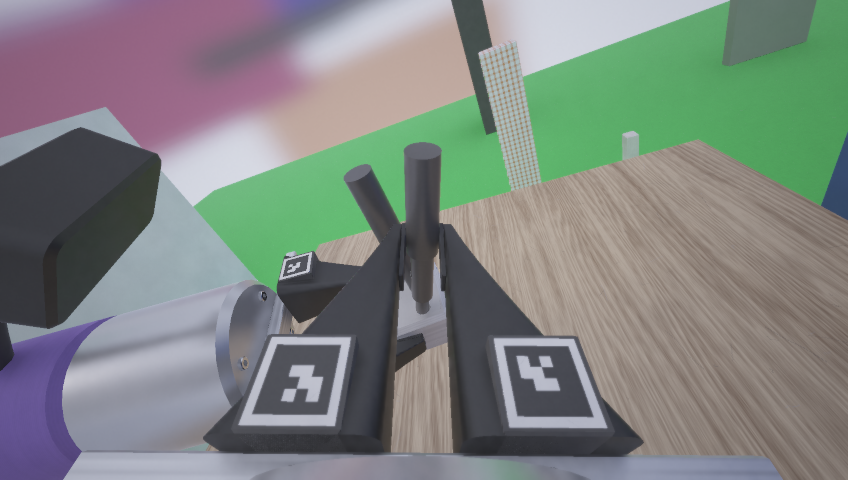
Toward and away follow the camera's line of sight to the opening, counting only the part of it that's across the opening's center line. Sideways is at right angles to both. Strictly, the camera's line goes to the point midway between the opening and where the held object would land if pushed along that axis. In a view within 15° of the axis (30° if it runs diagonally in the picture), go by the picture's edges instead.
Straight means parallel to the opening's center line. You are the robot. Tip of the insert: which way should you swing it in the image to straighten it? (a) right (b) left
a

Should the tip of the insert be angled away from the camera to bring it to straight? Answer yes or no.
no

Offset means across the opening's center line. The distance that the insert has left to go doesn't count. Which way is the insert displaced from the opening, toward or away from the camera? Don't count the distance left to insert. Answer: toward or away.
toward
